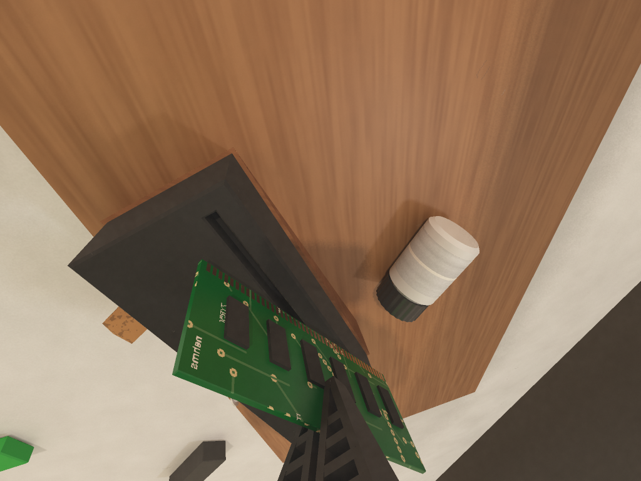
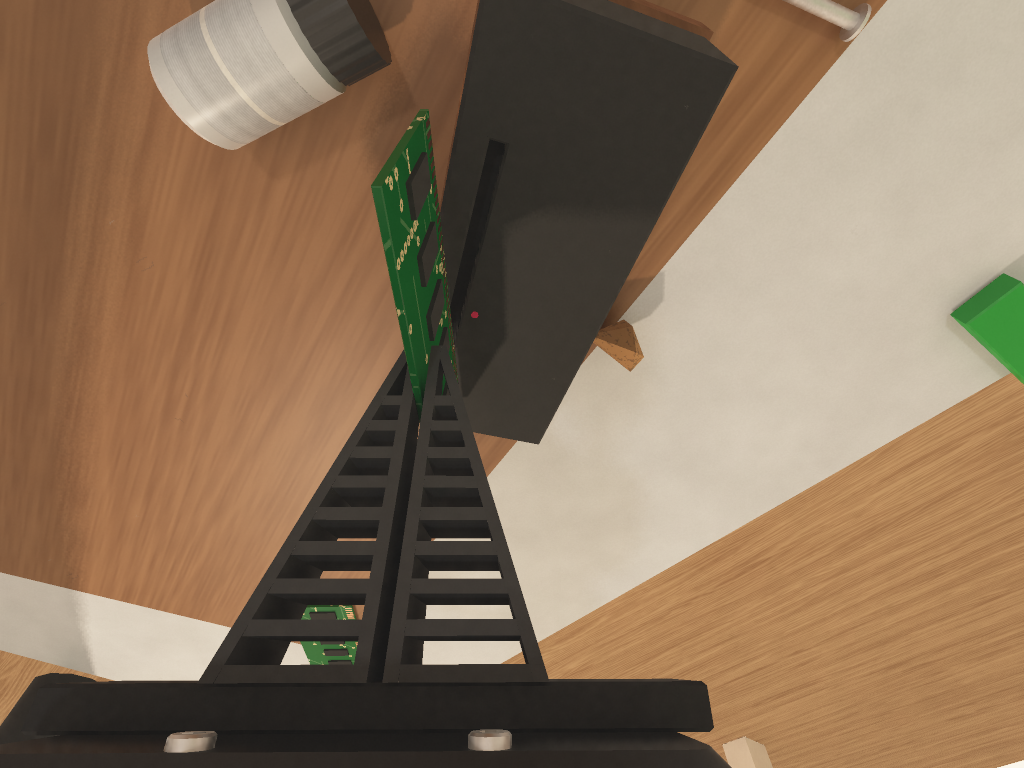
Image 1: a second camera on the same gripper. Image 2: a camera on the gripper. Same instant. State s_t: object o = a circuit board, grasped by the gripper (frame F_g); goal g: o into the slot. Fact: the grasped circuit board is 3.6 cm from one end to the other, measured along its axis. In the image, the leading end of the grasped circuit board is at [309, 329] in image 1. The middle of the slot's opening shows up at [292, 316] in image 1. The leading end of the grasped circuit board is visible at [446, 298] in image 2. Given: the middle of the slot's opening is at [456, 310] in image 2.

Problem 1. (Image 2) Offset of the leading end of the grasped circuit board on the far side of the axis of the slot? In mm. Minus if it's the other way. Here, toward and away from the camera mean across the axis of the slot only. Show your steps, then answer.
Image 2: leading end at [446, 298], slot at [456, 310]
Image 1: leading end at [309, 329], slot at [292, 316]
Let g be the gap along the axis, d the offset away from image 2's camera, and s the offset to the right in image 2
s ≈ -3.2 mm
In image 2 it looks -2.5 mm out along the axis: 0.62 g + 0.78 d + 0.01 s = -2.5
In image 1 it looks 5.4 mm out along the axis: 0.7 g - 0.64 d + 0.31 s = 5.4
Solving: g = 3.6 mm, d = -6.0 mm
So: -6.0
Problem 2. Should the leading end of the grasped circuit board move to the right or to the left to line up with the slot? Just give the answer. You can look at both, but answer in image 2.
Right
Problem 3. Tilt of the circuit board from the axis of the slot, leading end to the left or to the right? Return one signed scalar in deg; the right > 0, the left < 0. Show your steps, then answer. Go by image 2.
Leading end at [446, 298]
30 mm back along its center line: [424, 379]
If it were straight, that would be at [429, 380]
The difference has a component of 5.5 px to the left
At about 4.69 px/mm, that's 5.5 / 4.69 = 1.2 mm
Its tail end leans asin(1.2 / 30) = 2° that way, so its leading end points to the right
So: 2
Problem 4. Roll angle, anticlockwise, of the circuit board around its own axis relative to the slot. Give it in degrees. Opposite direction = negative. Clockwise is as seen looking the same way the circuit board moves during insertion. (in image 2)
16
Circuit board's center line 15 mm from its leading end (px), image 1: [318, 365]
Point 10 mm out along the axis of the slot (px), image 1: [295, 339]
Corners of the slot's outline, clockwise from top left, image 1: [204, 219], [216, 213], [347, 379], [340, 382]
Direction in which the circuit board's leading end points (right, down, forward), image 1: [-0.23, -0.47, 0.85]
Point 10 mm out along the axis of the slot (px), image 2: [452, 333]
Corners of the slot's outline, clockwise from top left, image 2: [489, 141], [506, 146], [435, 414], [425, 412]
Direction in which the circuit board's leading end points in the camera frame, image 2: [0.05, -0.69, 0.72]
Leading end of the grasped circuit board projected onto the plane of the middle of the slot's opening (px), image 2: [447, 290]
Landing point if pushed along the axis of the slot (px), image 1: [308, 322]
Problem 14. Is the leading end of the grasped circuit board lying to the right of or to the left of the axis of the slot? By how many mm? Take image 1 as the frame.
Right, 5.3 mm
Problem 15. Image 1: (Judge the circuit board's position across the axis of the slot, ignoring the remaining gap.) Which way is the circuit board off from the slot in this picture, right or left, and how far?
Right, 5.3 mm
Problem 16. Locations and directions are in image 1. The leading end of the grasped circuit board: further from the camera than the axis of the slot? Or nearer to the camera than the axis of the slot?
Further
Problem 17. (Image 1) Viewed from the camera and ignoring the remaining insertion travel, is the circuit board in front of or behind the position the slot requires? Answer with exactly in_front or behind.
behind
